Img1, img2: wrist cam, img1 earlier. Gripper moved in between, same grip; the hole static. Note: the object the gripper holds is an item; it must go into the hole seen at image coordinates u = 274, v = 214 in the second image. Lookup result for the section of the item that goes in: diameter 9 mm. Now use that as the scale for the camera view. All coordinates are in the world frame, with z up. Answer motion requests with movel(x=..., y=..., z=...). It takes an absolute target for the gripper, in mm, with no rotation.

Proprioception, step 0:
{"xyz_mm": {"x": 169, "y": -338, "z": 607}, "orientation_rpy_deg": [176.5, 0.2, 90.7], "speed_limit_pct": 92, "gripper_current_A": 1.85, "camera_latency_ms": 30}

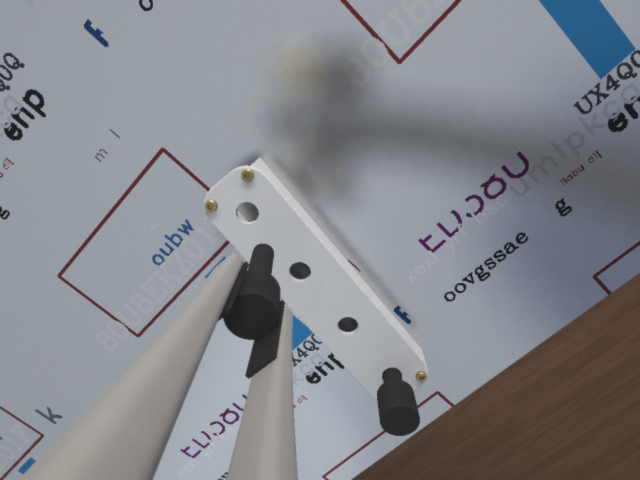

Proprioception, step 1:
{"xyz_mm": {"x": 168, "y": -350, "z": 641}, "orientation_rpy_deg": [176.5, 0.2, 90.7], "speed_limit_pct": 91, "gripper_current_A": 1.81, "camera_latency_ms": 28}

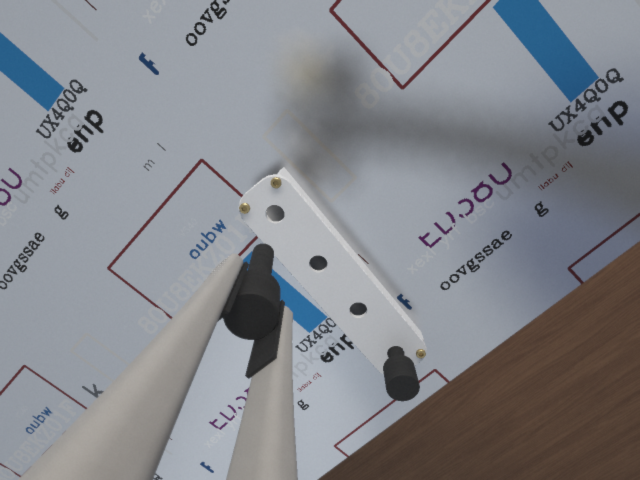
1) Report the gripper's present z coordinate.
641 mm
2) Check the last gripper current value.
1.81 A
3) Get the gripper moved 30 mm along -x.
movel(x=138, y=-350, z=641)
